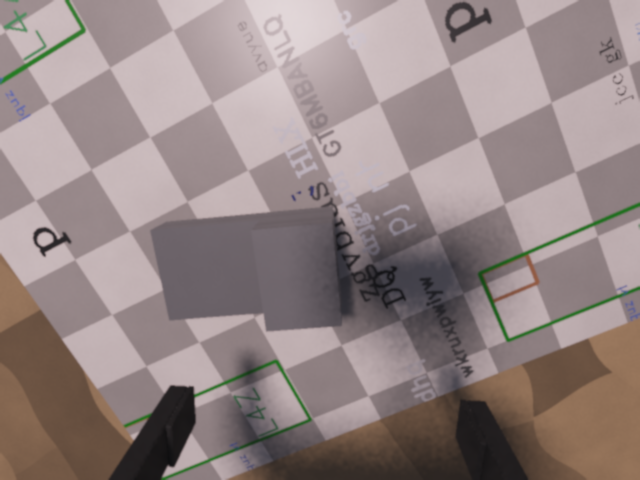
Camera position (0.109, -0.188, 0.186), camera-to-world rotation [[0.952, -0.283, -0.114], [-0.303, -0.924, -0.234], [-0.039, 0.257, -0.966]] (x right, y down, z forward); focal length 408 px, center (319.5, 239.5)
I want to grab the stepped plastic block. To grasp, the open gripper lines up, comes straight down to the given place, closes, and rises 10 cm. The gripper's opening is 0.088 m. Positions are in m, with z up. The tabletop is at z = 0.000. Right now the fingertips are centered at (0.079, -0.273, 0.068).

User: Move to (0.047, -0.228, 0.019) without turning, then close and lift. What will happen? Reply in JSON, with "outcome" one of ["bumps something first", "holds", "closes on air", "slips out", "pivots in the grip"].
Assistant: {"outcome": "bumps something first"}

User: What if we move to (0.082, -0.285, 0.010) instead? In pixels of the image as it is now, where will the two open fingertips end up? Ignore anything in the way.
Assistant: (251, 344) and (434, 353)

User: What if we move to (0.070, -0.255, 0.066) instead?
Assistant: (153, 361) and (416, 374)

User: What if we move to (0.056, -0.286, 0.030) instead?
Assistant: (187, 385) and (386, 395)
